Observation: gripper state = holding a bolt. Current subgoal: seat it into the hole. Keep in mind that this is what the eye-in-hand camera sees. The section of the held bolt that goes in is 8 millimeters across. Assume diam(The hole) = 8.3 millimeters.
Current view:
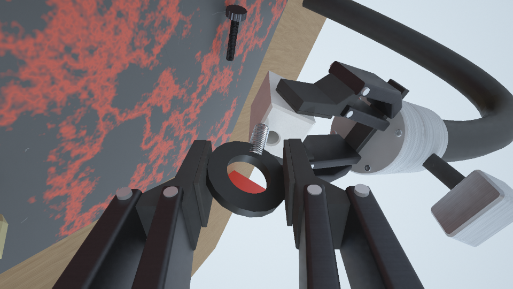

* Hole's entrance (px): [271, 138]
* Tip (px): [262, 128]
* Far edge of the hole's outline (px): [271, 144]
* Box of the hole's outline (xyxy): [263, 131, 279, 144]
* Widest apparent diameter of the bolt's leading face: 15 px
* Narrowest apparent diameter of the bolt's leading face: 12 px
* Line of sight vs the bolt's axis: 39°
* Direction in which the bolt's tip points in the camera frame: [0.19, -0.65, 0.74]
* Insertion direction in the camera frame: [0.00, -0.55, 0.84]
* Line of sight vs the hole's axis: 32°
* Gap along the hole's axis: 1.0 mm
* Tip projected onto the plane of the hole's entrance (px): [262, 127]
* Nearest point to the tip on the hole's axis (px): [271, 139]

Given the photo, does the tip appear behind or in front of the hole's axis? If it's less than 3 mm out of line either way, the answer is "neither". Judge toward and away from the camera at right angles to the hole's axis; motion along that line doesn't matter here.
In front

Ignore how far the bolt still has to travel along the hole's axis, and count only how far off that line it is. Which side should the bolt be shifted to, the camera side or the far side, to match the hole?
The far side, 6.9 mm.

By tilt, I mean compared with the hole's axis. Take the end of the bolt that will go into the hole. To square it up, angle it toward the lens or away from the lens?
Away from the lens

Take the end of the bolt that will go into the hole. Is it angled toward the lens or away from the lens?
Toward the lens

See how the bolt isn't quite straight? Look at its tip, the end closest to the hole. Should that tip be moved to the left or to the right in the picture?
Left

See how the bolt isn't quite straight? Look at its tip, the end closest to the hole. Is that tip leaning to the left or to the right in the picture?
Right
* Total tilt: 13°
